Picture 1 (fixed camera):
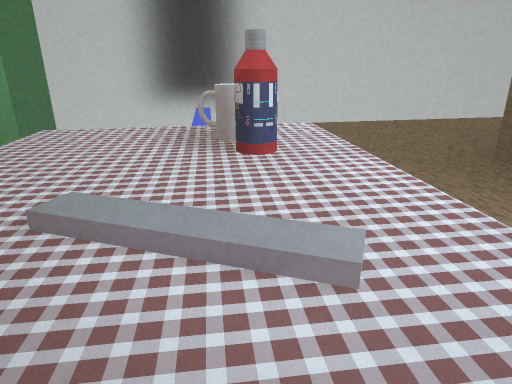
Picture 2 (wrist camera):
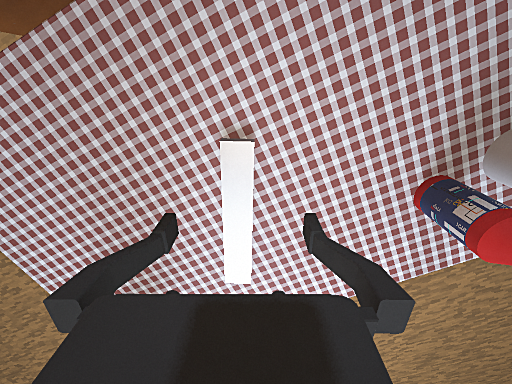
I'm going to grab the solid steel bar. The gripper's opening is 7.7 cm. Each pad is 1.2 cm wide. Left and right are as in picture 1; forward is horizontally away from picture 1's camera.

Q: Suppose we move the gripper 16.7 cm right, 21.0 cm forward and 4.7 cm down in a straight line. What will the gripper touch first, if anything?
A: The bottle
